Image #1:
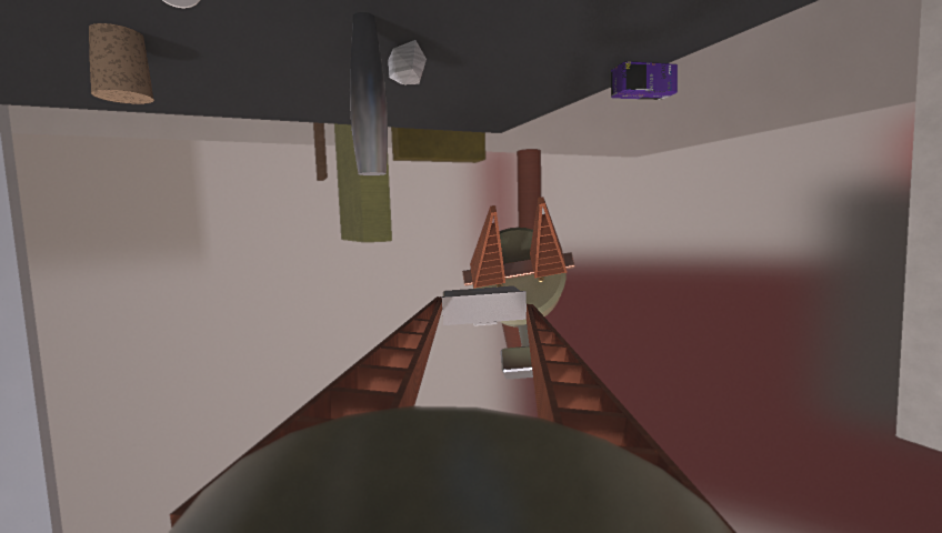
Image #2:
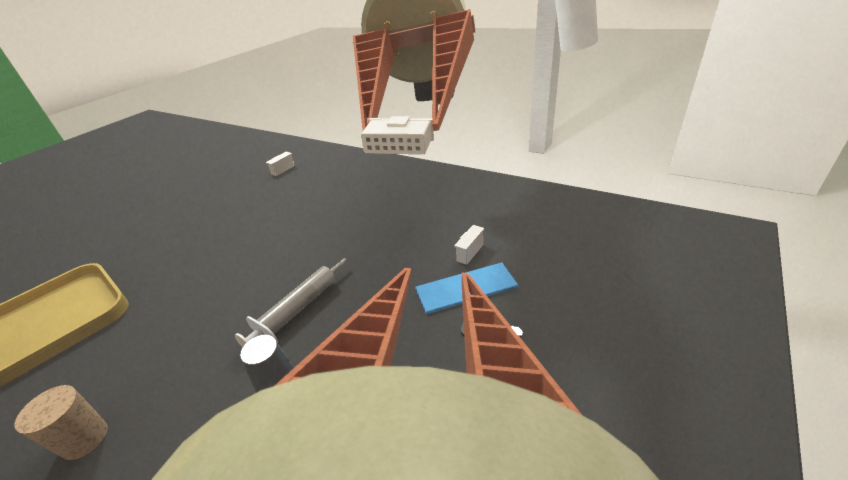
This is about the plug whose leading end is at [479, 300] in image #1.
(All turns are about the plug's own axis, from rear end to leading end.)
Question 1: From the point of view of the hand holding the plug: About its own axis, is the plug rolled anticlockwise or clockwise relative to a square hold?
anticlockwise

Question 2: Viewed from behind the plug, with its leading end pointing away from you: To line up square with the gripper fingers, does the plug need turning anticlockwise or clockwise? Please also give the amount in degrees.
clockwise, 8°
